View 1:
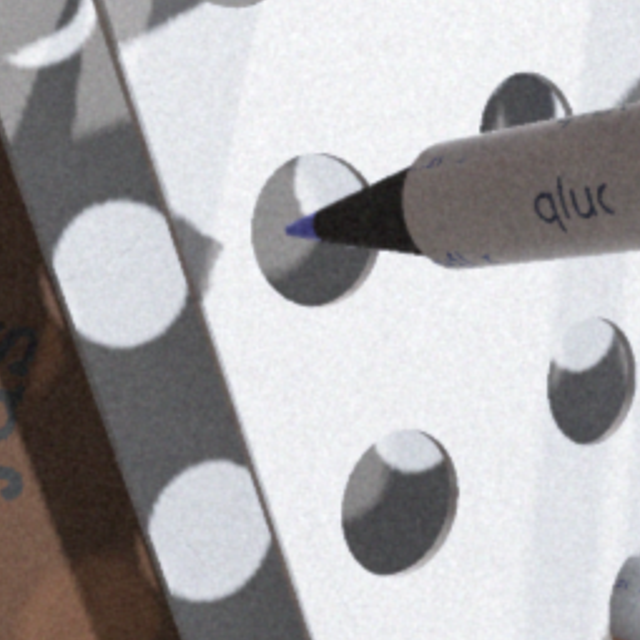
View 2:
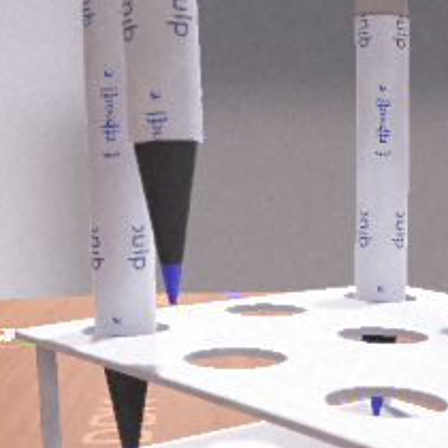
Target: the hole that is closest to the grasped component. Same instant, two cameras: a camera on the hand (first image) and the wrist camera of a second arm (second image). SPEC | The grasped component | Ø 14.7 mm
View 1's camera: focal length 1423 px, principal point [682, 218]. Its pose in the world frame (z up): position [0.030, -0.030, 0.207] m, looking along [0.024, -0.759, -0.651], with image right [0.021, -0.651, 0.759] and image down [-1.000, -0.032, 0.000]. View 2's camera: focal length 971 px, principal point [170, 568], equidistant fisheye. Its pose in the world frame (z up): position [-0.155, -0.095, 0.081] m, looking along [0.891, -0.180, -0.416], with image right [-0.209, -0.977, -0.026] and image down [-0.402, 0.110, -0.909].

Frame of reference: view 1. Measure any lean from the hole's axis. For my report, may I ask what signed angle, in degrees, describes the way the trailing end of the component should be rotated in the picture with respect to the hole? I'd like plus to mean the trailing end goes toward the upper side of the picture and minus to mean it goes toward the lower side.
-5°
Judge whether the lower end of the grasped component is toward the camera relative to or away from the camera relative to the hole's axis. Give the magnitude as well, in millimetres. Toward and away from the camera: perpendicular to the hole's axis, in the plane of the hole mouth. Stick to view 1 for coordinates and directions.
toward, 12.5 mm
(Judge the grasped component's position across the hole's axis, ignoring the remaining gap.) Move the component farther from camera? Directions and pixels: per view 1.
Yes
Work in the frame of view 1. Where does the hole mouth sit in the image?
[319, 230]
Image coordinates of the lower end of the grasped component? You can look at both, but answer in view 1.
[289, 230]
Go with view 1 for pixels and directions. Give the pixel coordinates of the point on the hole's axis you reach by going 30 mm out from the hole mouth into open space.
[461, 231]
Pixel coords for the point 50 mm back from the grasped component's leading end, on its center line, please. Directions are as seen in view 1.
[567, 188]
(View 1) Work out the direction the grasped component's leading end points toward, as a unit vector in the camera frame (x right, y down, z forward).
[-0.76, 0.09, 0.65]
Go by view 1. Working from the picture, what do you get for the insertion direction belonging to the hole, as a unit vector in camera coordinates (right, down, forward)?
[-0.76, 0.00, 0.65]
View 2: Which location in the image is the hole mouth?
[234, 357]
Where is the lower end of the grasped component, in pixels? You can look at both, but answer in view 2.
[173, 304]
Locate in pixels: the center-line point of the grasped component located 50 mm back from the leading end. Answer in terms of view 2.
[161, 54]
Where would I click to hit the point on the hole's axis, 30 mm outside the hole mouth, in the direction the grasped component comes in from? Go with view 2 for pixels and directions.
[233, 210]
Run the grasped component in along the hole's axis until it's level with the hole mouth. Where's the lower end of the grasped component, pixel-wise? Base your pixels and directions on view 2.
[174, 361]
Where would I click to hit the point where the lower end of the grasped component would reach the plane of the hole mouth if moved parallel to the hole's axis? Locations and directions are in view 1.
[239, 229]
